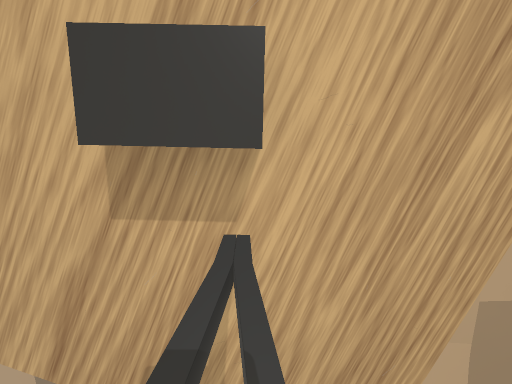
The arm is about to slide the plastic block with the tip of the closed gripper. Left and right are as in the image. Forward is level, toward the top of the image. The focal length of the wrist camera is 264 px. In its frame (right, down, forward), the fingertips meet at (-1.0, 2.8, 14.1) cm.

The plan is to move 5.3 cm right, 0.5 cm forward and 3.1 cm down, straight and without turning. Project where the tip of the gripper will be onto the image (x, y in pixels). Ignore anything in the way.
(323, 220)

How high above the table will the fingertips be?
0.9 cm

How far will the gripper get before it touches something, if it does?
All the way
